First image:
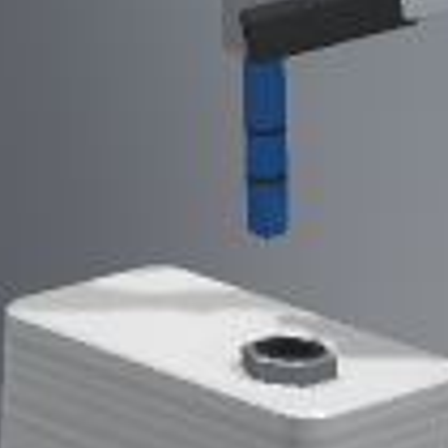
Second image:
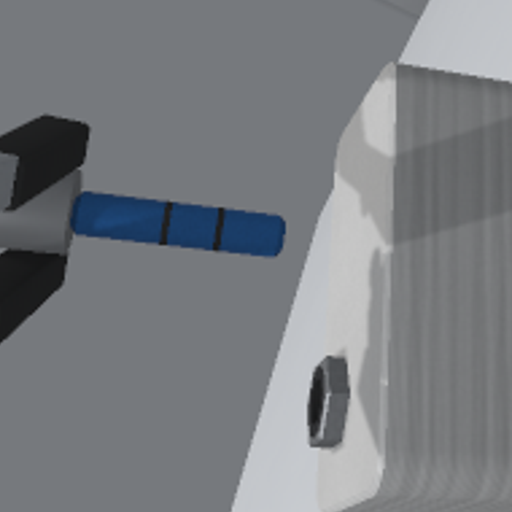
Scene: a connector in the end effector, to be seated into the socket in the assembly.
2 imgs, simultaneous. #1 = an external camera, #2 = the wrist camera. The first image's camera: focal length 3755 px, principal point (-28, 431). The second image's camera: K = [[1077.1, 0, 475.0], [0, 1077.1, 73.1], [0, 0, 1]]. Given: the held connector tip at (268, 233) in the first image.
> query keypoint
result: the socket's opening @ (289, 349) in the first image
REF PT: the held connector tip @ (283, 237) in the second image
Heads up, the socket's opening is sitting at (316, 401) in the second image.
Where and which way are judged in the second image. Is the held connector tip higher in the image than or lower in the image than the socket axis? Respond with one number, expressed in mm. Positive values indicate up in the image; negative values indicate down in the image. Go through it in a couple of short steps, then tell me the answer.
Leading end at (283, 237), socket at (316, 401)
Gap along the axis ≈ 10.0 mm
Pushed straight in, it lands at (348, 244)
Its miss has a component of 159.3 px up in the image
Scale that way ≈ 6.69 px/mm
Offset = 159.3 / 6.69 = 23.8 mm
=> +23.8

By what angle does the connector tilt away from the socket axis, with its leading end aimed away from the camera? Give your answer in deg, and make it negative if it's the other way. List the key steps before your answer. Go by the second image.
If it were straight, the connector would be seen about 81° from end-on
It's seen about 86° from end-on
Its tail end leans 86 - 81 = 5° away from the camera, so its leading end points toward the camera
=> -5

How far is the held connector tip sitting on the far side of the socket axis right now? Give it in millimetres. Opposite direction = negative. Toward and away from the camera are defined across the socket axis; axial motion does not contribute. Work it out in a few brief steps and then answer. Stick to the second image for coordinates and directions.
The second image: leading end at (283, 237), socket at (316, 401)
The first image: leading end at (268, 233), socket at (289, 349)
Let g be the gap along the axis, d the offset away from the second image's camera, and s the offset downward in the second image
s ≈ -23.8 mm
In the second image it looks 7.3 mm out along the axis: 0.98 g + 0.21 d + 0.01 s = 7.3
In the first image it looks -4.5 mm across the axis (right is positive): -0.84 d + 0.55 s = -4.5
Solving: g = 9.9 mm, d = -10.2 mm
=> -10.2

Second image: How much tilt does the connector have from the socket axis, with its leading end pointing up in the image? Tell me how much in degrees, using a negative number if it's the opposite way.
-1
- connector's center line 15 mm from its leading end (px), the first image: (265, 139)
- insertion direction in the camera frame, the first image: [-0.03, 0.94, 0.34]
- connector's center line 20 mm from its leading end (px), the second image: (145, 220)
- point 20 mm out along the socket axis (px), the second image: (185, 393)
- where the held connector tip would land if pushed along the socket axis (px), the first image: (264, 295)
